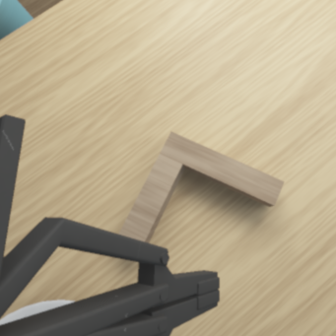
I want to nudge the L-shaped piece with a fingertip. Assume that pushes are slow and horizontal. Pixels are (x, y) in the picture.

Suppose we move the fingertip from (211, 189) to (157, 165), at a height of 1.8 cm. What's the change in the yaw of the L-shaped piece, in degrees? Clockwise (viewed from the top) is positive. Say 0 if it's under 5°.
0

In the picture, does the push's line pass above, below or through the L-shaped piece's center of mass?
Through it

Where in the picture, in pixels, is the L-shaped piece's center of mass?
(192, 182)

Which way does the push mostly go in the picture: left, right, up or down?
left
